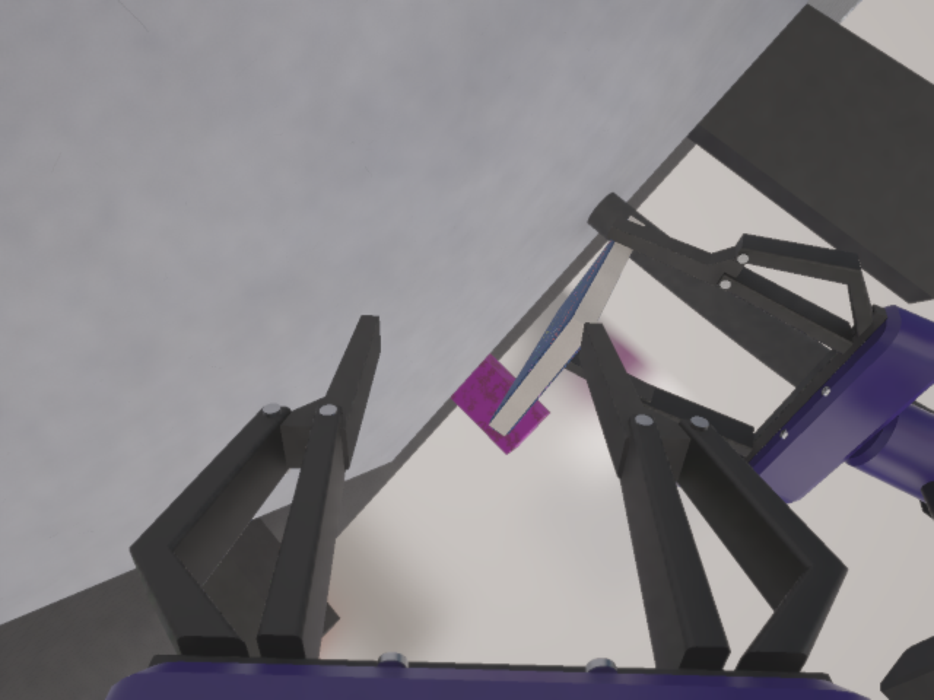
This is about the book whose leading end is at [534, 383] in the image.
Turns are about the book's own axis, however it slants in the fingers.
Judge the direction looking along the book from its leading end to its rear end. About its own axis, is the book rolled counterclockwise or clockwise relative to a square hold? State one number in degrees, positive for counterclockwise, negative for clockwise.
-10

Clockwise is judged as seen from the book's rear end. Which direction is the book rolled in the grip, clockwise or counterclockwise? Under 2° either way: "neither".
Counterclockwise

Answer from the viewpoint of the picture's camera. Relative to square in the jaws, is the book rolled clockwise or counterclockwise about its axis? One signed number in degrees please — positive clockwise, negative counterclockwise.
10
